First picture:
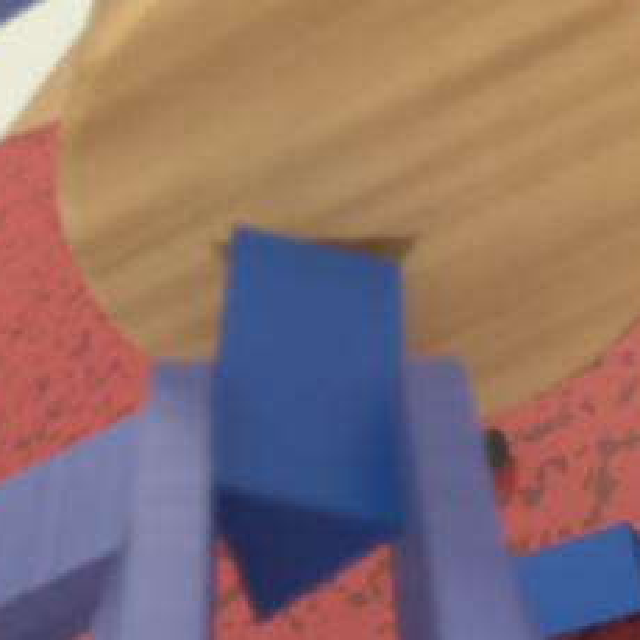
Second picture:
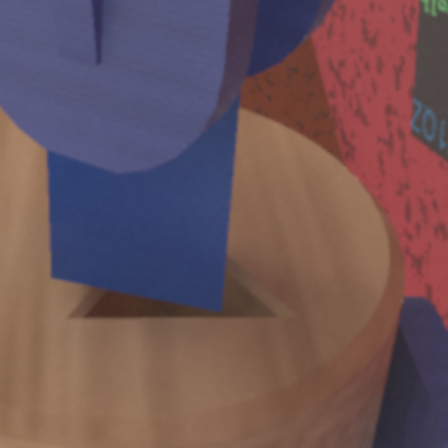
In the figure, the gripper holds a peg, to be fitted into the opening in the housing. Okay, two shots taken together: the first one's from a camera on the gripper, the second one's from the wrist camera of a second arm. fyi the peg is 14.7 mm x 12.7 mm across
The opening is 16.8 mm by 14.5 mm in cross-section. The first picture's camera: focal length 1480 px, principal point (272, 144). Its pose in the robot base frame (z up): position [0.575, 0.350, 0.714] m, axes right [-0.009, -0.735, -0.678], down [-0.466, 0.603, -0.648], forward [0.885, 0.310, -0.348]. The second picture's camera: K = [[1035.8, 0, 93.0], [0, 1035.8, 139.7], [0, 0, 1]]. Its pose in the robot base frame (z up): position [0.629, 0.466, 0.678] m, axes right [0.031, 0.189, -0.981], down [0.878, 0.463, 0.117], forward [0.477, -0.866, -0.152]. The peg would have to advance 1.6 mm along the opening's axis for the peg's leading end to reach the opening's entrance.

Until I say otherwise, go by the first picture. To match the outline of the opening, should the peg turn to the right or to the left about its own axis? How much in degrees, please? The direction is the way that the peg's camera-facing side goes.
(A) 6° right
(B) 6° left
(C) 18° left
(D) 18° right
C

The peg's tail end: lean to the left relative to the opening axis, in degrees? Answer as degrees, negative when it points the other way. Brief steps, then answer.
Tip at (304, 282)
20 mm back along its center line: (294, 446)
If it were straight, that would be at (305, 444)
The difference has a component of 11.2 px to the left
At about 13.56 px/mm, that's 11.2 / 13.56 = 0.8 mm
Its tail end leans asin(0.8 / 20) = 2° that way, so its tip points to the right
Answer: 2

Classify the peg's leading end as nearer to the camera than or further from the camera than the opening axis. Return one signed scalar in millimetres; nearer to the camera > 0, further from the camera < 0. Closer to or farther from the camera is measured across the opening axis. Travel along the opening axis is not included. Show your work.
The first picture: tip at (304, 282), opening at (323, 291)
The second picture: tip at (147, 263), opening at (176, 275)
Let g be the gap along the axis, d the offset away from the first picture's camera, and s the offset to the right in the first picture
s ≈ -1.6 mm
In the first picture it looks -0.8 mm out along the axis: 0.6 g + 0.8 d + 0.01 s = -0.8
In the second picture it looks 0.8 mm out along the axis: 0.78 g - 0.25 d + 0.57 s = 0.8
Solving: g = 1.5 mm, d = -2.1 mm
Answer: 2.1

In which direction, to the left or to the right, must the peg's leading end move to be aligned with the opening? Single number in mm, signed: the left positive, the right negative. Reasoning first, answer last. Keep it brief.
Tip at (304, 282), opening at (323, 291)
Gap along the axis ≈ 1.6 mm
Pushed straight in, it lands at (303, 271)
Its miss has a component of 18.7 px to the left
Scale that way ≈ 11.56 px/mm
Offset = 18.7 / 11.56 = 1.6 mm
Answer: -1.6
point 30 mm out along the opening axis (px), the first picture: (330, 551)
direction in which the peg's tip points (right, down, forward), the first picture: [0.05, -0.53, 0.85]
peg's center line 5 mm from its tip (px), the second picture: (148, 217)
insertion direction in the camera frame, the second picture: [-0.01, 0.85, 0.52]
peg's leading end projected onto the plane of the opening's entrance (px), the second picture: (146, 277)
